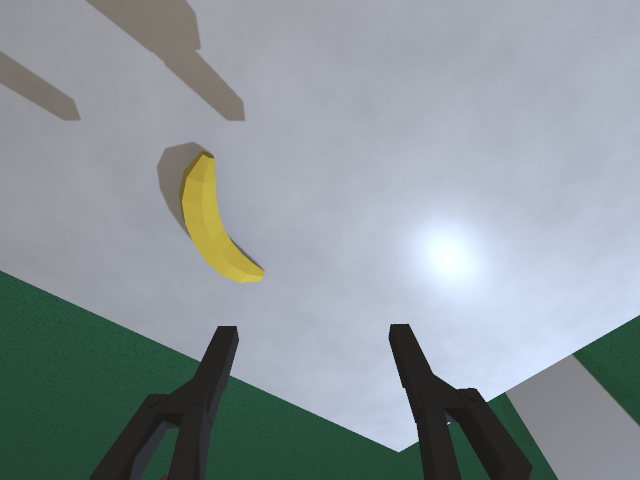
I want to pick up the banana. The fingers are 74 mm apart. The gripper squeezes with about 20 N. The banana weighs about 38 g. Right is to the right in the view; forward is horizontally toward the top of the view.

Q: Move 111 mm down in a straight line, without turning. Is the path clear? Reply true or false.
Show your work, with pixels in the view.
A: Path of the gripper's tip: [314, 332] to [313, 229]
Height above the table: 105 mm to -7 mm
After 105 mm, a finger hits the table at [266, 227].
Answer: false
